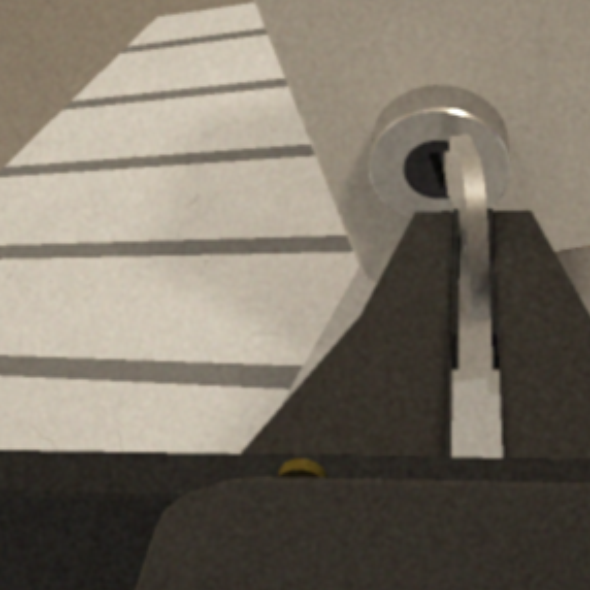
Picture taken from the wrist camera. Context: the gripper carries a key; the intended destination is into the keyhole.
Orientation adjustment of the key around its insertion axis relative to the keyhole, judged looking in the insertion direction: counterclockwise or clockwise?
counterclockwise
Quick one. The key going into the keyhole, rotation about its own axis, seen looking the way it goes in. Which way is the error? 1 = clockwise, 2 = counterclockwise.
1
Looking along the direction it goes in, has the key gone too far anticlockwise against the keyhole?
No
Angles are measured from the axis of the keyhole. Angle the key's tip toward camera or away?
toward
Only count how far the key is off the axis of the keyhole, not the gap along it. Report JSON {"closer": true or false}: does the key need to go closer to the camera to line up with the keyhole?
{"closer": false}
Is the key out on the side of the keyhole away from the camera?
No
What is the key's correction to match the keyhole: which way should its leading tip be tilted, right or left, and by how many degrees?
Right, 5 degrees
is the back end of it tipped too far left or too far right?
right
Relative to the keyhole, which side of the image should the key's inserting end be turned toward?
Right
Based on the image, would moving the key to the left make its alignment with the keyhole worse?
No
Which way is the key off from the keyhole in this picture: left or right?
right
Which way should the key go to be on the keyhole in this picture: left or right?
left
